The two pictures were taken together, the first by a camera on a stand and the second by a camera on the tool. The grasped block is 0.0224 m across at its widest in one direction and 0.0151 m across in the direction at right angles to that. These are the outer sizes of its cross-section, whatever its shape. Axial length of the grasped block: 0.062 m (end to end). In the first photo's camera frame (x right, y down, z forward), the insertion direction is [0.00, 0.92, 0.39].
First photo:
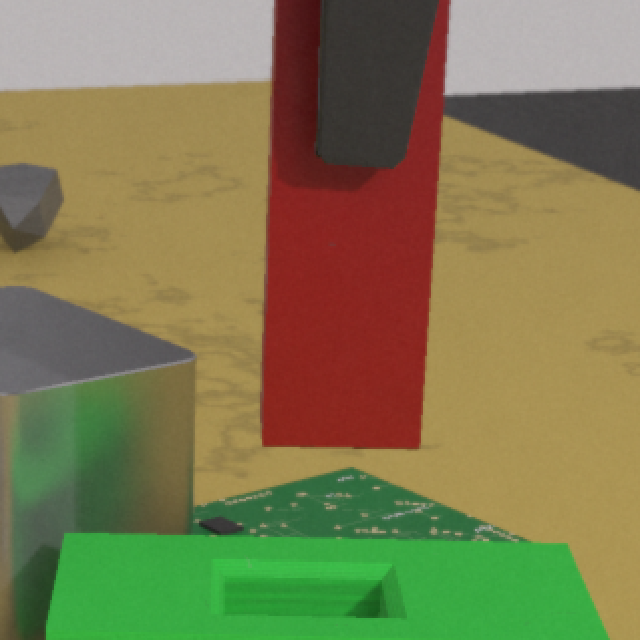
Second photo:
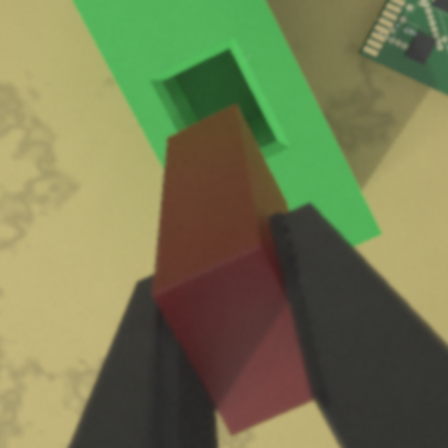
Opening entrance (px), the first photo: (305, 587)
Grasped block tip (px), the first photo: (337, 431)
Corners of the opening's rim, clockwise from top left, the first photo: (224, 564), (382, 567), (391, 612), (225, 608)
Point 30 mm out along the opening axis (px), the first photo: (314, 397)
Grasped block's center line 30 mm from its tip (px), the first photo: (347, 227)
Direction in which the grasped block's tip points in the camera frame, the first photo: [0.00, 0.92, 0.39]
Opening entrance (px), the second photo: (220, 113)
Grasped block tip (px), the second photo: (227, 168)
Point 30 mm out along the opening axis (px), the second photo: (224, 159)
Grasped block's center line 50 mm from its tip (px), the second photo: (240, 296)
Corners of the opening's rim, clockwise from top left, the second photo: (161, 83), (230, 49), (278, 143), (210, 175)
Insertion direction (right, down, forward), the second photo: [0.03, -0.18, 0.98]
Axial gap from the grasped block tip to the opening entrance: 2.52 cm
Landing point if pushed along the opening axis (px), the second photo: (222, 128)
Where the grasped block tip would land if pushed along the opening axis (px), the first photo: (329, 591)

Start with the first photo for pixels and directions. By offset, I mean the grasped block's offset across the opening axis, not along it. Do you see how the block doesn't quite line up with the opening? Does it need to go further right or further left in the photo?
It needs to go further left.

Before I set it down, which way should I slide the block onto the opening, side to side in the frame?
Left

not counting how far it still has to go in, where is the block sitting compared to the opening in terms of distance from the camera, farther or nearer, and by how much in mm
nearer, 0.8 mm

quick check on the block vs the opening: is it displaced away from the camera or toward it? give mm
toward the camera, 0.8 mm

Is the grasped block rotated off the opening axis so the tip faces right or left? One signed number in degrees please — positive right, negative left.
0
